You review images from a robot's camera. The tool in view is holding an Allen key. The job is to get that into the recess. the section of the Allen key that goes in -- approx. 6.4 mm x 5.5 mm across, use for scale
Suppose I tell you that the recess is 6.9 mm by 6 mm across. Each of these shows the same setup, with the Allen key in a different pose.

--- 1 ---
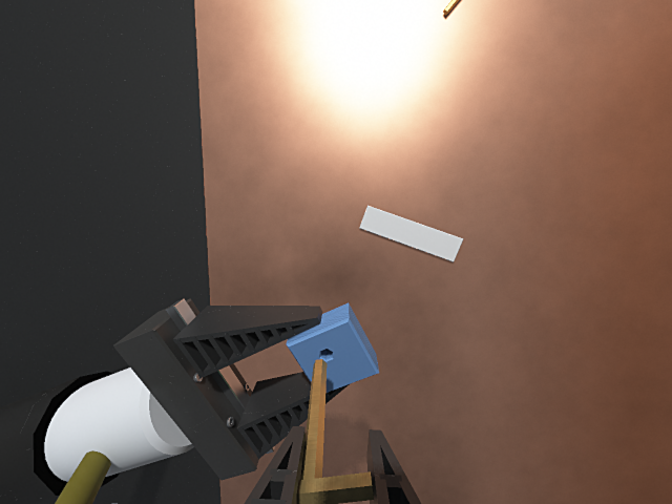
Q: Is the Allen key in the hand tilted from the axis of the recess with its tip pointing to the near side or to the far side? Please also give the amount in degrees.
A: 0 deg
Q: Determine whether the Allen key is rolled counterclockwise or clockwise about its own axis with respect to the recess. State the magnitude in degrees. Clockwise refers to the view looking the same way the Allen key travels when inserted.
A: 17 deg clockwise
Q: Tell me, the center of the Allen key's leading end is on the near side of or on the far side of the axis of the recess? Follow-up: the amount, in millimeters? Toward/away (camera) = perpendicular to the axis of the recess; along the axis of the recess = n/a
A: 4 mm to the near side
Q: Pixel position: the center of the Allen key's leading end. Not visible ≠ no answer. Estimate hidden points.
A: (320, 363)
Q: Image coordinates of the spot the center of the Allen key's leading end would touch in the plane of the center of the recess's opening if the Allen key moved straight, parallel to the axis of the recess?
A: (322, 347)
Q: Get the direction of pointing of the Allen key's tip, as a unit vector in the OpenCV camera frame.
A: [0.00, -0.30, 0.95]

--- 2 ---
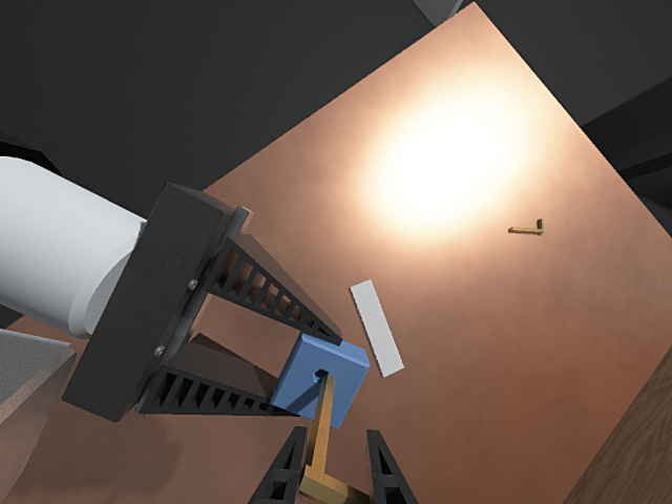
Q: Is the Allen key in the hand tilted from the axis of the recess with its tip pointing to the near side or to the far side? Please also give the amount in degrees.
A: 2 deg to the far side
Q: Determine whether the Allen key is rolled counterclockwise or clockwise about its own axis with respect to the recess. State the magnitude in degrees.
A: 1 deg counterclockwise
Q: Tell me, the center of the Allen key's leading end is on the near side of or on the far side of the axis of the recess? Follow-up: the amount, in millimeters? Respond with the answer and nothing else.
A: 2 mm to the far side
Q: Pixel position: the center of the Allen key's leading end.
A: (328, 380)
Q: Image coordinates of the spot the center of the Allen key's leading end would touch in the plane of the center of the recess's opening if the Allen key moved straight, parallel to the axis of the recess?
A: (328, 379)
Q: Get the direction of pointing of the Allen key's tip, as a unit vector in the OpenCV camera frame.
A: [0.07, -0.07, 1.00]

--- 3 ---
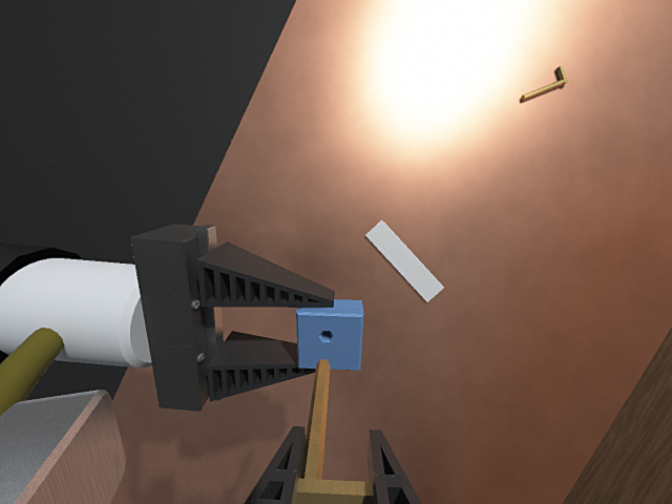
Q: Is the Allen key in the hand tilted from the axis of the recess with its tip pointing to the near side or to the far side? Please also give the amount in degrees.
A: 0 deg
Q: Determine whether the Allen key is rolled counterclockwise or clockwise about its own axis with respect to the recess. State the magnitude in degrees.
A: 0 deg
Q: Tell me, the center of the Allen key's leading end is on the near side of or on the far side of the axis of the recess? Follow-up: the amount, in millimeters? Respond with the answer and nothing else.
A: 0 mm
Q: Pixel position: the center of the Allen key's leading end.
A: (323, 364)
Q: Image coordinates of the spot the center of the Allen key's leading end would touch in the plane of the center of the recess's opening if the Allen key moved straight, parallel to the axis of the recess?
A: (326, 336)
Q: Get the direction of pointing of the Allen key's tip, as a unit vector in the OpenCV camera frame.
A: [0.03, -0.30, 0.95]

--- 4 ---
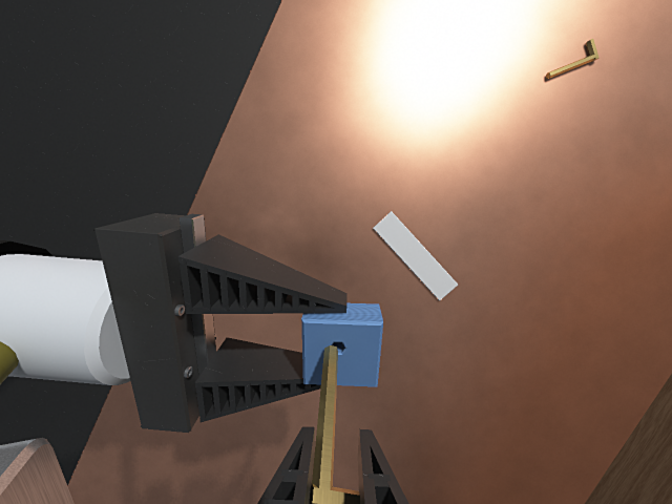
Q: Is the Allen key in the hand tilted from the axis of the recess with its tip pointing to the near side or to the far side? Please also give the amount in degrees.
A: 14 deg to the near side
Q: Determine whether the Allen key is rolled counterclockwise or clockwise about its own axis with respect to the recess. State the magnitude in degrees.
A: 18 deg clockwise
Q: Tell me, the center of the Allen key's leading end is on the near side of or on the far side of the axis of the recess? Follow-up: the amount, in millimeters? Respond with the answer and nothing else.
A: 0 mm
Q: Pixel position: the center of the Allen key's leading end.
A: (331, 349)
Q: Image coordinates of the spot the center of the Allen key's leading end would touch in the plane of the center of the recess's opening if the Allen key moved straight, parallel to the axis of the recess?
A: (331, 347)
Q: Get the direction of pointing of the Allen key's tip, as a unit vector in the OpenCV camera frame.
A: [0.04, -0.54, 0.84]

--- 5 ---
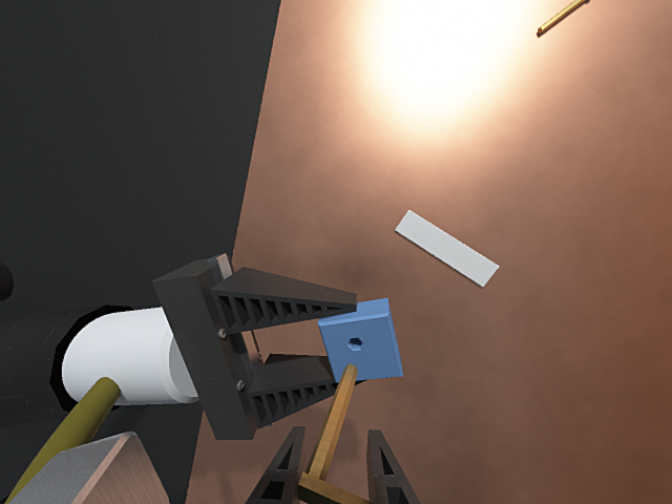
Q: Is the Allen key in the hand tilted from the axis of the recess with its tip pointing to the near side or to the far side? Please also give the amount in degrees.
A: 0 deg
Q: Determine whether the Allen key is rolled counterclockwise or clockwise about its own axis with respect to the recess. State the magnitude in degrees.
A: 21 deg clockwise
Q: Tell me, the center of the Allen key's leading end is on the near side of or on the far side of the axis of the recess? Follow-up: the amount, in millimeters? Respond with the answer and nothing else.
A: 5 mm to the far side
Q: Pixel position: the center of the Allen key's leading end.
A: (351, 368)
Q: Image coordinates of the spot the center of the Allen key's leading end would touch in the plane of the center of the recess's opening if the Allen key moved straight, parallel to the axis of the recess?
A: (353, 352)
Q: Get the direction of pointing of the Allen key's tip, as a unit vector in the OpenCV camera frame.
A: [0.29, -0.26, 0.92]

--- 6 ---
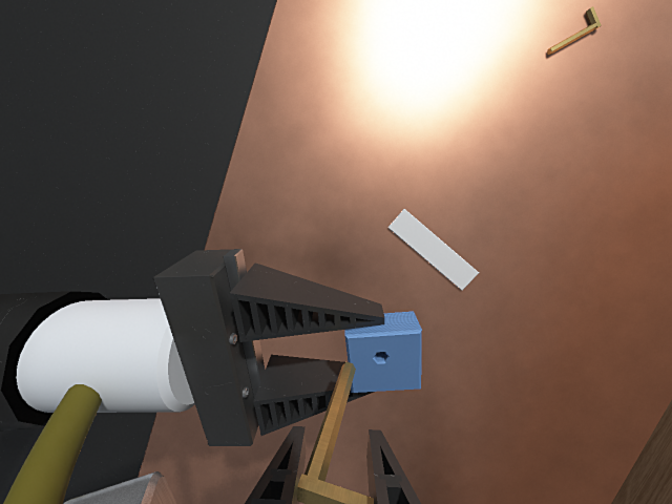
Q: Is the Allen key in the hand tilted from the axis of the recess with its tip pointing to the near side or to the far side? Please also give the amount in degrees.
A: 5 deg to the far side
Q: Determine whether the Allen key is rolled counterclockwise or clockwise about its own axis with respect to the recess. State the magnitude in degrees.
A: 7 deg clockwise
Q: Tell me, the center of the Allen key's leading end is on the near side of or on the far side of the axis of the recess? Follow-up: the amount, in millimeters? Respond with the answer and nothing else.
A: 2 mm to the near side
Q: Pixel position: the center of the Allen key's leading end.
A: (349, 366)
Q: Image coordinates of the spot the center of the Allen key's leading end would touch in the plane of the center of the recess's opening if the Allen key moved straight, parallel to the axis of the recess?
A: (348, 356)
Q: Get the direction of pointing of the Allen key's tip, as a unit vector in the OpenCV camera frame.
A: [0.26, -0.28, 0.92]

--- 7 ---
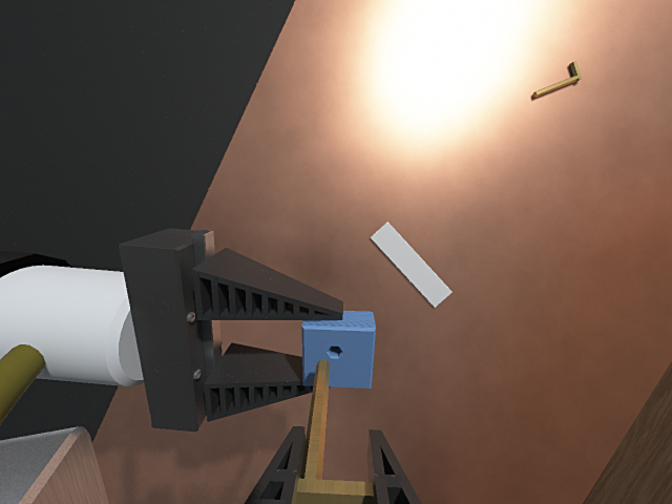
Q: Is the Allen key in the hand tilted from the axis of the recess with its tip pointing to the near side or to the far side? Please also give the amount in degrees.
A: 0 deg
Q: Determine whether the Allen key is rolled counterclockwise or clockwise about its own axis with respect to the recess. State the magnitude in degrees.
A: 0 deg
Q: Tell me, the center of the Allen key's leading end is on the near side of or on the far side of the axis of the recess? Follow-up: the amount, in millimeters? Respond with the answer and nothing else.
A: 0 mm
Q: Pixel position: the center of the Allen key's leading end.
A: (323, 364)
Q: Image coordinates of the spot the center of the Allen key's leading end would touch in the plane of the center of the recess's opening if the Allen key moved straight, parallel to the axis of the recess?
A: (324, 352)
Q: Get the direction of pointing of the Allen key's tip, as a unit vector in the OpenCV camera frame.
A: [0.03, -0.30, 0.95]

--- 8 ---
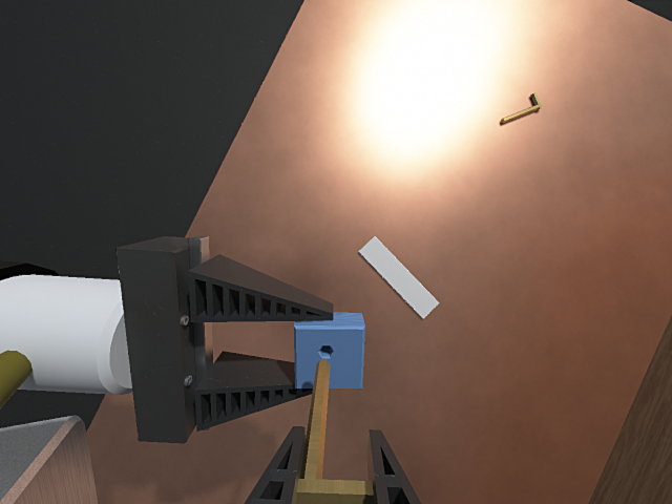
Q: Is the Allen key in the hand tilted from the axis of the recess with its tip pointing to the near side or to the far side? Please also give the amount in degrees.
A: 5 deg to the near side
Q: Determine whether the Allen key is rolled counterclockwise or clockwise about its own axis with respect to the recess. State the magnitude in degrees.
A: 1 deg counterclockwise
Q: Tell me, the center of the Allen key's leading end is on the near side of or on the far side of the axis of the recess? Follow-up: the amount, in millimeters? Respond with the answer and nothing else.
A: 1 mm to the near side
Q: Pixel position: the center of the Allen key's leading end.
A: (323, 364)
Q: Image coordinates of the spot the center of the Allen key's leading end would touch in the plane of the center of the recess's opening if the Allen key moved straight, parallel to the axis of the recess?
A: (324, 349)
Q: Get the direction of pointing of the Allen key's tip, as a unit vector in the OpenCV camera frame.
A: [0.03, -0.30, 0.95]
